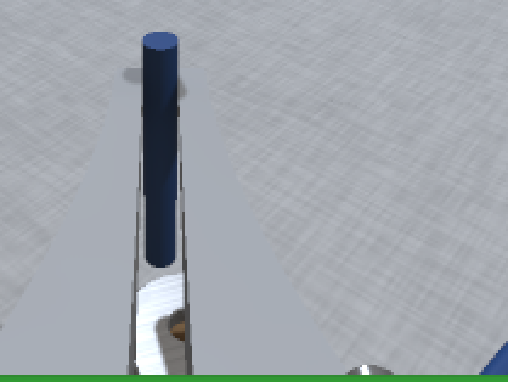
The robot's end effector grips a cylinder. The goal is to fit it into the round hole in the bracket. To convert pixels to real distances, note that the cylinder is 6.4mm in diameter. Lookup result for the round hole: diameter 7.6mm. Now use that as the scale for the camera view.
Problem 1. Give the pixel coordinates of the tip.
[160, 255]

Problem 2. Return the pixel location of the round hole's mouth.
[187, 324]

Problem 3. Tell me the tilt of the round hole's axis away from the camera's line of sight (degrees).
40°

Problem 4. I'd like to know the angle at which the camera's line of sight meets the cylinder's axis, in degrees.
44°

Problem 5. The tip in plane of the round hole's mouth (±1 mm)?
No

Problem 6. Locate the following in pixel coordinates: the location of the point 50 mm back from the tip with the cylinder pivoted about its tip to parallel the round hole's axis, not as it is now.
[160, 44]

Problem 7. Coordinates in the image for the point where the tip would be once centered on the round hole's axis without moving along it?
[188, 283]

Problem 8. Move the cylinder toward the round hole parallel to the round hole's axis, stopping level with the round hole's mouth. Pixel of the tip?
[160, 295]

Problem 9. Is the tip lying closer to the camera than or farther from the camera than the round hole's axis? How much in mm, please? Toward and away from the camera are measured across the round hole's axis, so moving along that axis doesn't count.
Farther, 7.0 mm

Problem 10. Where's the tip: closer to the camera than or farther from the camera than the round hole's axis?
Farther

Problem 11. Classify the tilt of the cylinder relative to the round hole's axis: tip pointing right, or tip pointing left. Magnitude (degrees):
0°

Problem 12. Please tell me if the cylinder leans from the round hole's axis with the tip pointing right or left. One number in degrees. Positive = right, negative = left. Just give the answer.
0

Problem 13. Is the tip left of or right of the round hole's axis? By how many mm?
Left, 5.7 mm

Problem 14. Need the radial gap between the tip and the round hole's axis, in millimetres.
9.0 mm
